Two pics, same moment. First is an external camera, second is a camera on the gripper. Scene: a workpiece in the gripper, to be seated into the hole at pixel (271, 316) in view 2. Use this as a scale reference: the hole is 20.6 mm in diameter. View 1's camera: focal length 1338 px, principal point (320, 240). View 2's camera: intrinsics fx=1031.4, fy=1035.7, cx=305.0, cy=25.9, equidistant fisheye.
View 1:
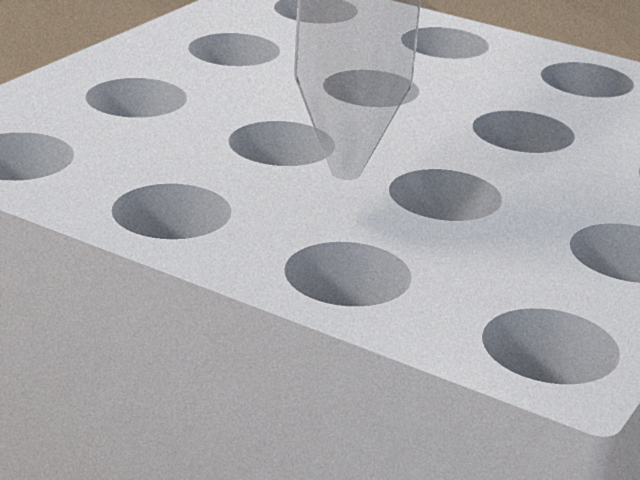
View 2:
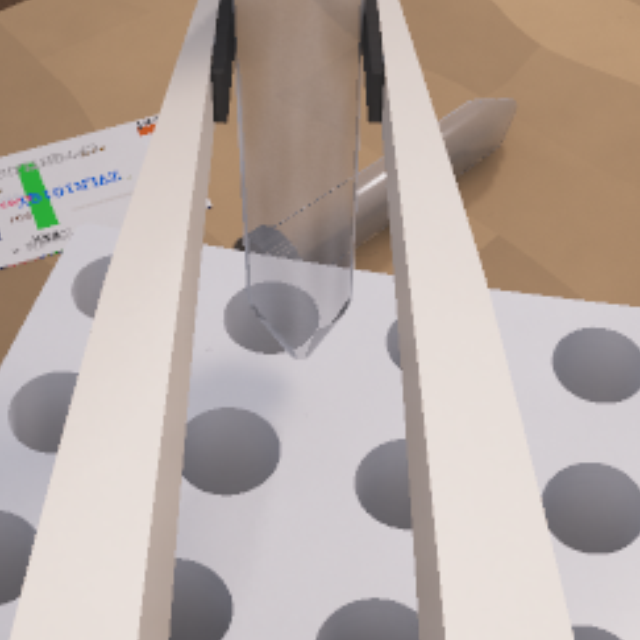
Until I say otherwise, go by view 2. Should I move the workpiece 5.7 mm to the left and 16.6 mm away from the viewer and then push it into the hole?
Yes. It's already straight, so go ahead.
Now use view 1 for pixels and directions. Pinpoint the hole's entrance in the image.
(348, 272)
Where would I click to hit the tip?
(345, 173)
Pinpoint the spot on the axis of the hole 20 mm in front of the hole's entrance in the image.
(357, 160)
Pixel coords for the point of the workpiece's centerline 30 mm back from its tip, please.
(359, 3)
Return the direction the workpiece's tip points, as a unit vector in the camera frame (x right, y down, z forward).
[-0.06, 0.87, 0.48]
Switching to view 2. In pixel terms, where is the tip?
(300, 350)
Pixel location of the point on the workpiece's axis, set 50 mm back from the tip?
(299, 157)
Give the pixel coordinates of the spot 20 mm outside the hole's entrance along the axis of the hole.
(269, 251)
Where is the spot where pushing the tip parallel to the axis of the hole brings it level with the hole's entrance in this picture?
(300, 377)
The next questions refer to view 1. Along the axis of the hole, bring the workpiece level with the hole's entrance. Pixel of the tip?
(342, 221)
